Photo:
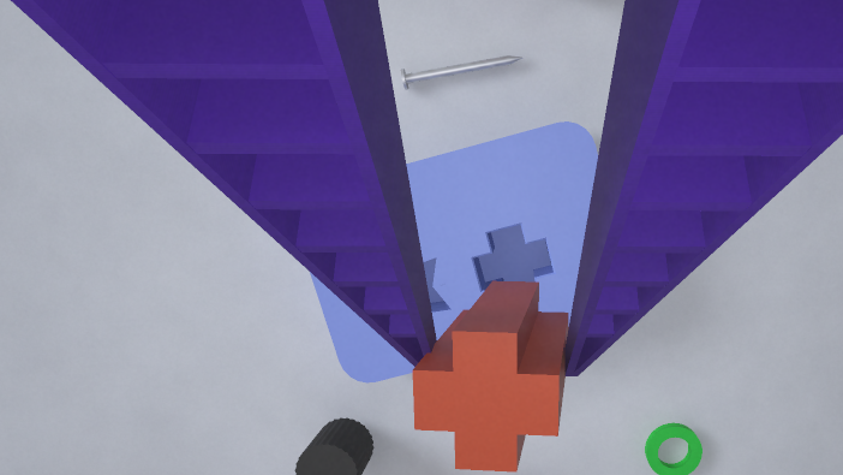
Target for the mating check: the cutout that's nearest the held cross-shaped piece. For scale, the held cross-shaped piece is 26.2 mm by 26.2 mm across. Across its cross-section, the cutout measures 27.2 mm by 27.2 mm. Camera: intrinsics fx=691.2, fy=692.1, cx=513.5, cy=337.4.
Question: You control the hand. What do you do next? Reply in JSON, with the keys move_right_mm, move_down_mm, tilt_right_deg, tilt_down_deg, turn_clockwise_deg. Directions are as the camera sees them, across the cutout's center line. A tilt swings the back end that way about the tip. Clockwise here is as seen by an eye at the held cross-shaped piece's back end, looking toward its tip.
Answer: {"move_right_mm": -1.6, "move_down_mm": -6.6, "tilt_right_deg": 6, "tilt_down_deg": -2, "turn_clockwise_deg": -15}
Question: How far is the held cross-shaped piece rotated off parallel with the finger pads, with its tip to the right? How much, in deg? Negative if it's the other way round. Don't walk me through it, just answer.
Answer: 7
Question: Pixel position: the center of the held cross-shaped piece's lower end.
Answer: [515, 333]
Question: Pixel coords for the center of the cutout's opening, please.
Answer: [513, 265]
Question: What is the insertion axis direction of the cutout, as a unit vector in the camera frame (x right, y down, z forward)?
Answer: [0.01, -0.23, 0.97]
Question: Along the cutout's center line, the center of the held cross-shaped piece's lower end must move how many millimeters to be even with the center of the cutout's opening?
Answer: Hard to tell from nearly end-on: probably 61 to 87 mm. A side view would settle it.
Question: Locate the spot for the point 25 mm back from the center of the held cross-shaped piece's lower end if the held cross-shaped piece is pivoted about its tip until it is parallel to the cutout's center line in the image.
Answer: [514, 359]
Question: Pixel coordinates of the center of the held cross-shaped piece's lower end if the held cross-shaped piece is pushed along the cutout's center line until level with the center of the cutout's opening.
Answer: [517, 283]
